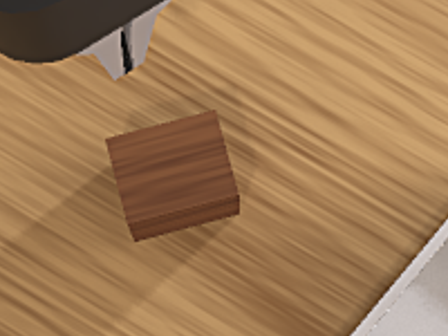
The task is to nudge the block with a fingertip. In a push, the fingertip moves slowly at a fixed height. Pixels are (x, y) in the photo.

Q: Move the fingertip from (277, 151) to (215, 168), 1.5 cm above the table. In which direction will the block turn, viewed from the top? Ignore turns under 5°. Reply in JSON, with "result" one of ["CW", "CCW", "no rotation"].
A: {"result": "no rotation"}
